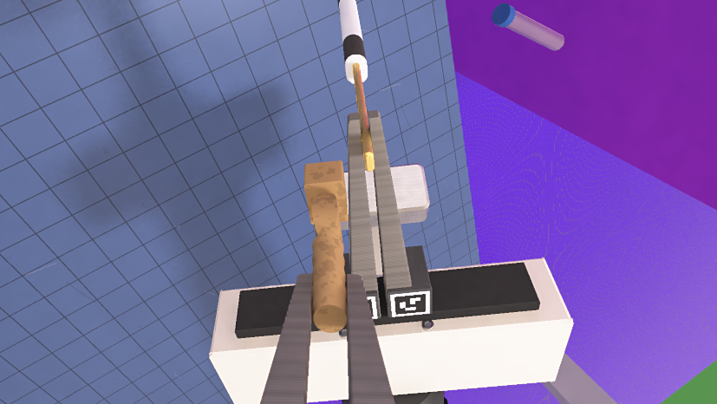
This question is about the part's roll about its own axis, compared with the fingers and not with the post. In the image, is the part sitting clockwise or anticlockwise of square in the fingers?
anticlockwise
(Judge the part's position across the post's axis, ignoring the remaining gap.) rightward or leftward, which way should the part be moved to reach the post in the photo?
rightward
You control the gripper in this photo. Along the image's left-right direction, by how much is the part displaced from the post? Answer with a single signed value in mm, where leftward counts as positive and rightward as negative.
+12.9 mm
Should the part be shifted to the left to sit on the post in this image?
No
